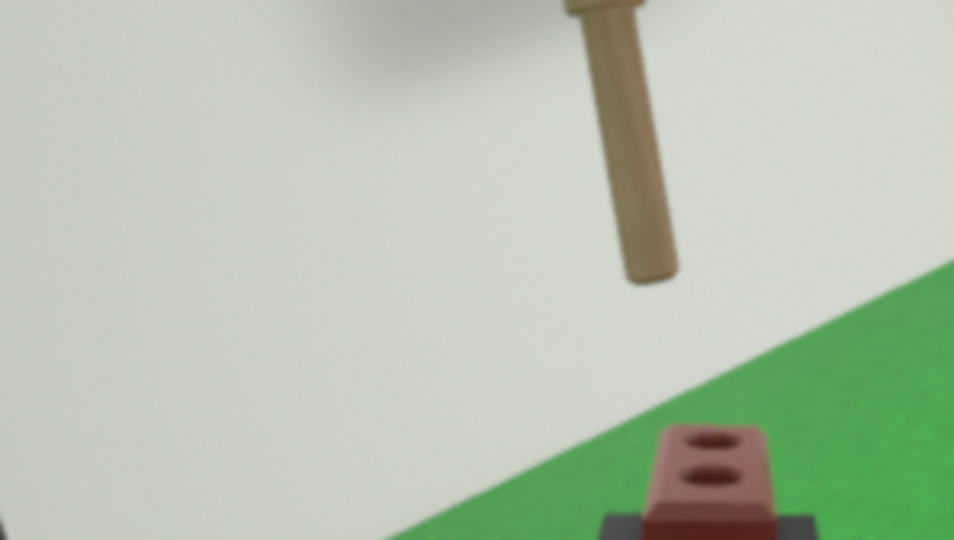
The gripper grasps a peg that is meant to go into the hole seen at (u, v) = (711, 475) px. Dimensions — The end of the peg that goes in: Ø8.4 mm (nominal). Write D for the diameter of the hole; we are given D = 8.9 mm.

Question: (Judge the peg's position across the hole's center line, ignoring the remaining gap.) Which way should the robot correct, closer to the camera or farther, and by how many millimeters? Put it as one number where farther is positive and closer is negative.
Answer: -3 mm
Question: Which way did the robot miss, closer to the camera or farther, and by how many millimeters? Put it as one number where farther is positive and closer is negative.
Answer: +3 mm
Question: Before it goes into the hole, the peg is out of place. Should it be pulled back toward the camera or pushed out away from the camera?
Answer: Pulled back
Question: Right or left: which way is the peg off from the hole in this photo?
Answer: It's off to the left.
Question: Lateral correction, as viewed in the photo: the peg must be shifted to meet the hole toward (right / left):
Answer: Right
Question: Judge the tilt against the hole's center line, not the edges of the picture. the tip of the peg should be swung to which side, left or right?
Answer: left
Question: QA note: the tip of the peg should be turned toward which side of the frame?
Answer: Left
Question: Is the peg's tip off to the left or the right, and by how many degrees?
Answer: The right, 12°
